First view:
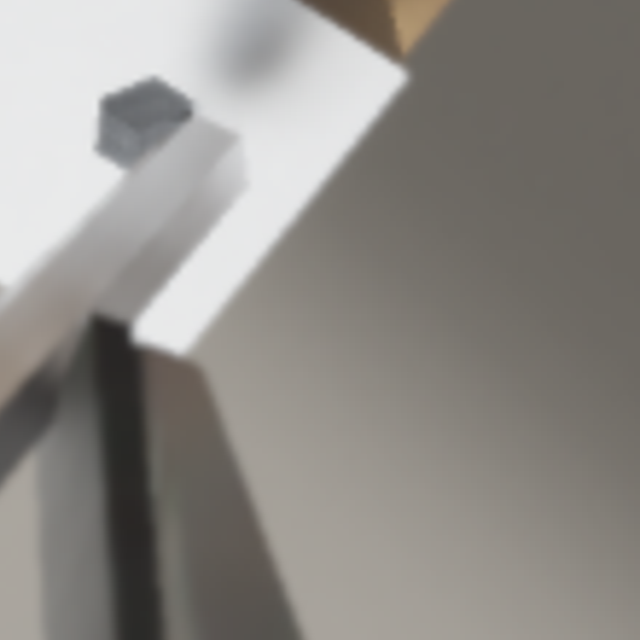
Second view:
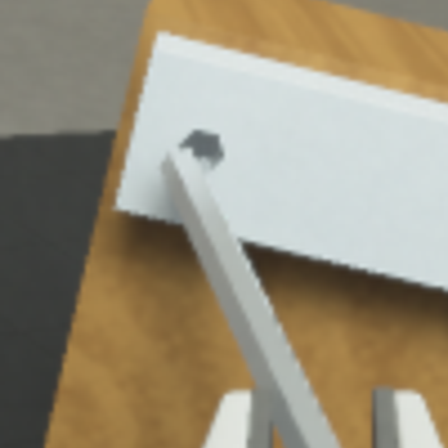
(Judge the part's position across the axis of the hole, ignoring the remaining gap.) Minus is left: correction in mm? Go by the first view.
-2.3 mm
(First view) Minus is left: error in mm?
2.3 mm
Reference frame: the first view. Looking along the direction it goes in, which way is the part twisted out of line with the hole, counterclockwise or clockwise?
It's twisted 15° counterclockwise out of line.
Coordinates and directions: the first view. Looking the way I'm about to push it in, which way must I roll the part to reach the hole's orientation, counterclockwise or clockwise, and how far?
Clockwise, 15°.
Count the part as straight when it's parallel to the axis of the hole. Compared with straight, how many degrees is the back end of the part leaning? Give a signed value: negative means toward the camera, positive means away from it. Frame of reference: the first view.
-17°
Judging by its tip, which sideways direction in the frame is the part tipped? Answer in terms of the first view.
Right
